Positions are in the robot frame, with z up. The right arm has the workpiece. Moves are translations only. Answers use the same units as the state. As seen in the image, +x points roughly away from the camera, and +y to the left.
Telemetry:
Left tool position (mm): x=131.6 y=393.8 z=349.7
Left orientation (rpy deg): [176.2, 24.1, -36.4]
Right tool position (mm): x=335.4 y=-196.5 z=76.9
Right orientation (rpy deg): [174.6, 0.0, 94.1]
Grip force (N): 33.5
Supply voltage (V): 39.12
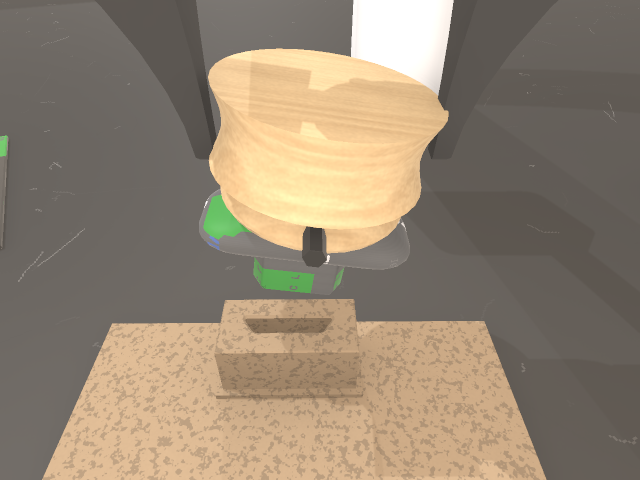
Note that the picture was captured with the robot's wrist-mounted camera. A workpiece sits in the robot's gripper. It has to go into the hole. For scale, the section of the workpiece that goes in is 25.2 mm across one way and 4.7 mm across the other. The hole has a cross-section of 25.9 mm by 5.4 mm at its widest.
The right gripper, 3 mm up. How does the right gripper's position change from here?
x=0.0 y=0.0 z=3.0
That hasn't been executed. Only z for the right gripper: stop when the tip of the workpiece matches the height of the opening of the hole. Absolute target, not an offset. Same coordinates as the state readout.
x=335.4 y=-196.5 z=65.6
